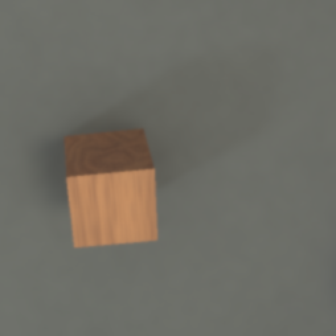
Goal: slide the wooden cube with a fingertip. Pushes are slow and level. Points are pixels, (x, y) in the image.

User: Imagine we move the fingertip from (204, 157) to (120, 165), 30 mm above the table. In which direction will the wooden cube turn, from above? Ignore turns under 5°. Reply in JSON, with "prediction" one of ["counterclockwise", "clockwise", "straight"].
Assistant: {"prediction": "counterclockwise"}
